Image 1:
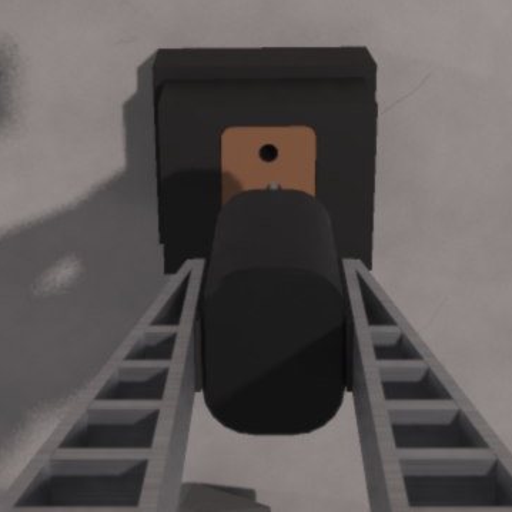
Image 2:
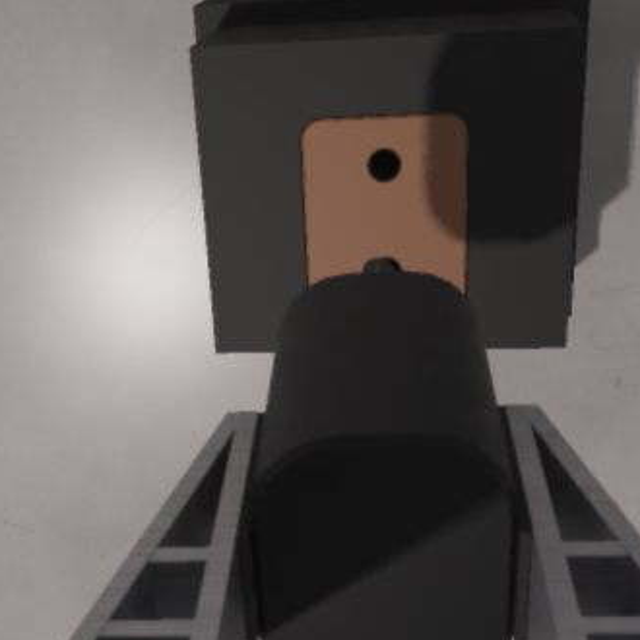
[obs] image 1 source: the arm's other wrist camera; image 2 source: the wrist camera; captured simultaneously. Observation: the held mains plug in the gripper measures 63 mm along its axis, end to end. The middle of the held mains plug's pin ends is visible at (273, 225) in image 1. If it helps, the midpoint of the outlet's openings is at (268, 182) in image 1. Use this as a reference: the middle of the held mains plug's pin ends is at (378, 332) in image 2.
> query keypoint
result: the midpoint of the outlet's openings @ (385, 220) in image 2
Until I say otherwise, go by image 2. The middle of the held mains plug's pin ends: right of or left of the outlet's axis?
right
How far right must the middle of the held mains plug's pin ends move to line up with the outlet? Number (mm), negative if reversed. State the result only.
-1.0
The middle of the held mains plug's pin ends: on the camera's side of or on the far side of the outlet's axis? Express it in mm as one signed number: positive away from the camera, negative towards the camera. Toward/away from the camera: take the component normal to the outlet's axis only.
5.8
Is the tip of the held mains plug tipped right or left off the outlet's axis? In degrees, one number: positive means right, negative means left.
-3
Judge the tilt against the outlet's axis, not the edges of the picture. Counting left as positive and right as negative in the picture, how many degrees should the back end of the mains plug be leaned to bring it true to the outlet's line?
3°
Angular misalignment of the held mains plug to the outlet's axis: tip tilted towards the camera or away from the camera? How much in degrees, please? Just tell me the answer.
towards, 4 degrees
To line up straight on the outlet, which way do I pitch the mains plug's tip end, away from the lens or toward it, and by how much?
Away from the lens, 4°
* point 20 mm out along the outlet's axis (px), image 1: (271, 210)
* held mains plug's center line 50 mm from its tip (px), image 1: (273, 322)
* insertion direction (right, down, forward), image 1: [-0.04, -0.28, 0.96]
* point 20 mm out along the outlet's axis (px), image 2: (381, 252)
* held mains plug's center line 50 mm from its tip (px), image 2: (382, 516)
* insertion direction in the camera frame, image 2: [0.13, -0.45, 0.88]
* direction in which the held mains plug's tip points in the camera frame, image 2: [0.08, -0.52, 0.85]
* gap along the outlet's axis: 41.6 mm
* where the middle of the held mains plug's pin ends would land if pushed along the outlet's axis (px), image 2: (387, 252)
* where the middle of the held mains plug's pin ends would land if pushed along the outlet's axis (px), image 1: (267, 164)
